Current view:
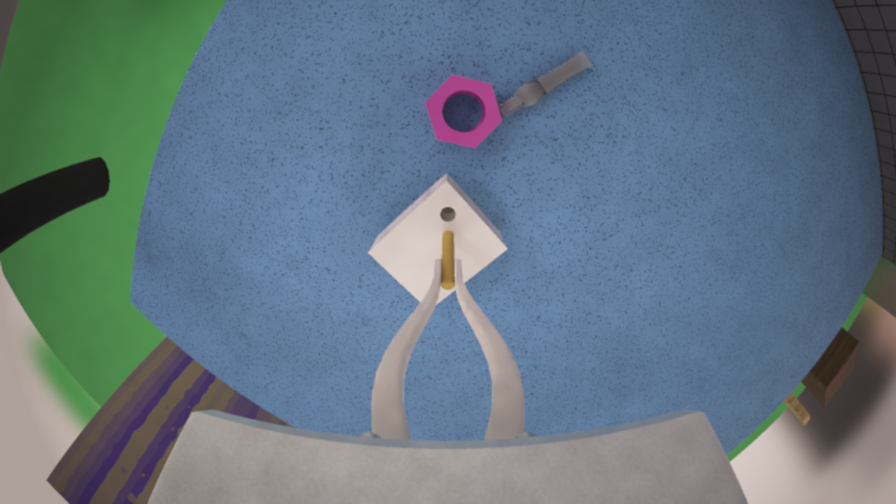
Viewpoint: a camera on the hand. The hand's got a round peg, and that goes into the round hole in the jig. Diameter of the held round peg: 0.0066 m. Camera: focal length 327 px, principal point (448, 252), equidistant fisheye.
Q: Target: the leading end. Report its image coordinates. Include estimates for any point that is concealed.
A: (448, 233)
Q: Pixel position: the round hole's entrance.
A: (447, 214)
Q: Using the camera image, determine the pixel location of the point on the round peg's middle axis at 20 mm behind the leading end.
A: (448, 258)
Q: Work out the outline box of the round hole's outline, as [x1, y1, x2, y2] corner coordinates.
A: [440, 206, 455, 221]
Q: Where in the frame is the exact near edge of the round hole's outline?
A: (447, 206)
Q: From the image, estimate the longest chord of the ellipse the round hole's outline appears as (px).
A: 16
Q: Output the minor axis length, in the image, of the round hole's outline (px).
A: 15
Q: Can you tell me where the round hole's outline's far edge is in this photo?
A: (447, 221)
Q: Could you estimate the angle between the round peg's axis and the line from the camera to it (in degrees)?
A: 39
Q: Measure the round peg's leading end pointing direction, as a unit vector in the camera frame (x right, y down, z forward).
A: [0.00, -0.67, 0.75]
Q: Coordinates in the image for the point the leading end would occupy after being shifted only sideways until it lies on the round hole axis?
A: (447, 215)
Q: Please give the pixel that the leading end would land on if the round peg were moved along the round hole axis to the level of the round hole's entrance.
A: (448, 232)
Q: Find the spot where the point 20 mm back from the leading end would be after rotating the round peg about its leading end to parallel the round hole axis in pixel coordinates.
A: (448, 246)
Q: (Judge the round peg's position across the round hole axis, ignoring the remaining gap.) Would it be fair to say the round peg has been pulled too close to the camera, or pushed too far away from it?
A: pushed
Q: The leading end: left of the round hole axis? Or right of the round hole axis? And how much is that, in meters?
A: 0.0001 m right
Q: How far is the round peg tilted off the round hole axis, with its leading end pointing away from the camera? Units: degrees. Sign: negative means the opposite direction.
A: -19
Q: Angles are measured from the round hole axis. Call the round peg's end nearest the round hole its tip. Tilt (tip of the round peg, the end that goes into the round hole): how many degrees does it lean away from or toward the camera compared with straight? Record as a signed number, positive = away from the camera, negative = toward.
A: -19°
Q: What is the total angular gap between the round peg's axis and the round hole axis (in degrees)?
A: 19
